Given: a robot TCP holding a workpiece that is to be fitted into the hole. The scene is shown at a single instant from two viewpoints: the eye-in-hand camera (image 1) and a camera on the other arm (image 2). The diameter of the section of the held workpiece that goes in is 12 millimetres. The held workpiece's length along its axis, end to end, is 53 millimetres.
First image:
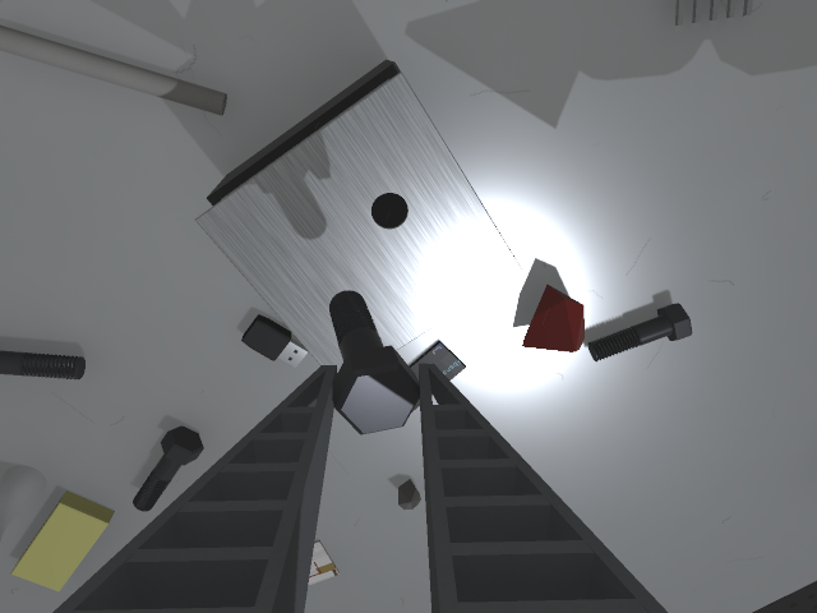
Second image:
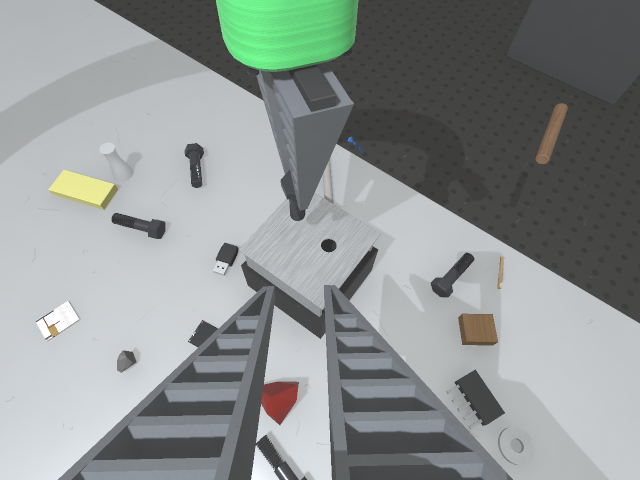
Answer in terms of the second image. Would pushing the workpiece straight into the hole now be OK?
No. Swing the workpiece's tail end 8° farther from the camera, pivoting on its tip. Shift the workpiece 25.6 mm right and 7.8 mm closer to the camera. Then push it straight in.
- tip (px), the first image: (347, 306)
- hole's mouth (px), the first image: (389, 211)
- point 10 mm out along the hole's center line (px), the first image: (392, 218)
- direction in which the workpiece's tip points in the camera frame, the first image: [-0.24, -0.43, 0.87]
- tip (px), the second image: (297, 214)
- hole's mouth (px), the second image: (328, 245)
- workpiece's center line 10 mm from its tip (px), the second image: (297, 208)
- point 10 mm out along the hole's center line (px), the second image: (329, 239)
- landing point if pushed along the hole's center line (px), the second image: (298, 236)
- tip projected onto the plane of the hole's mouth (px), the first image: (346, 268)
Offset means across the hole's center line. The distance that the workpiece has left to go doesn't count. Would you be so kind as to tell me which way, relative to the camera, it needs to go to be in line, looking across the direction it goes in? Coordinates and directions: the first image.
Toward the camera
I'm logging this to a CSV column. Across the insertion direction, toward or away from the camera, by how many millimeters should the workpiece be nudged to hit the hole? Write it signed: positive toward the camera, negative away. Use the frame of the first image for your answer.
19.2
